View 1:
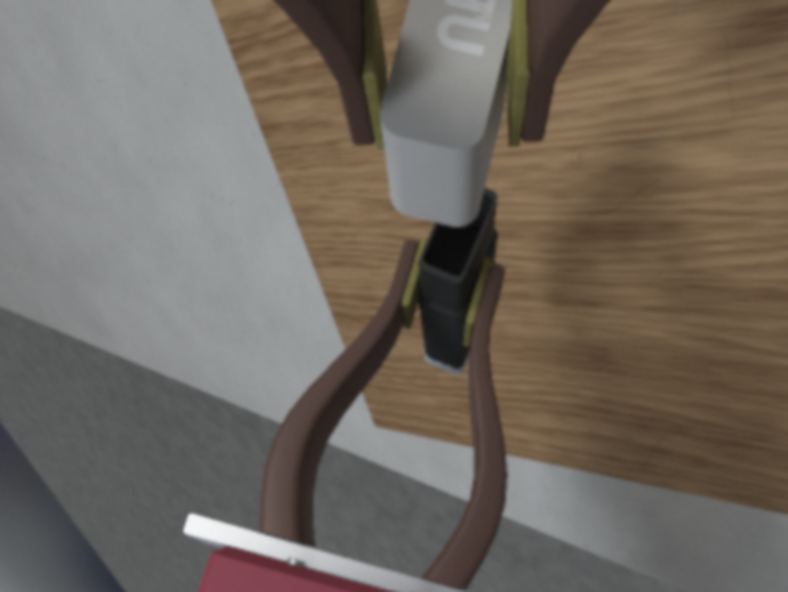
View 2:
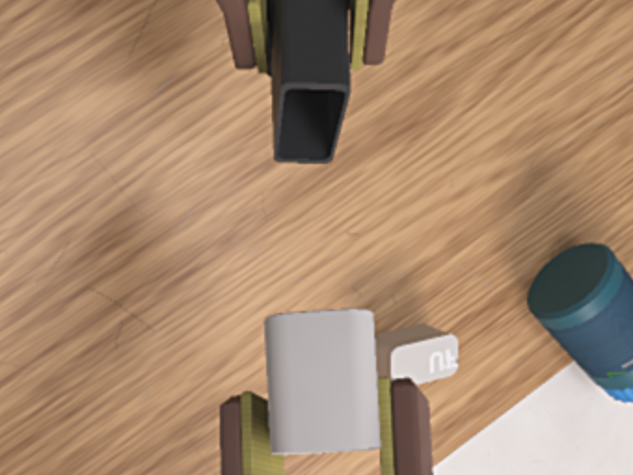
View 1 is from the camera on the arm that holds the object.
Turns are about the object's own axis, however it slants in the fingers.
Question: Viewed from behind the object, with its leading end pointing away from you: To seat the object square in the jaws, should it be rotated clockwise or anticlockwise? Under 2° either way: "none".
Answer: anticlockwise
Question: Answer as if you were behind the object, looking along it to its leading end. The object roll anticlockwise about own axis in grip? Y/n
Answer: no
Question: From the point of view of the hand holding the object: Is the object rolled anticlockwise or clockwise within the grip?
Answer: clockwise
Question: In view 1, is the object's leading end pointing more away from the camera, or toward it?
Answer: away
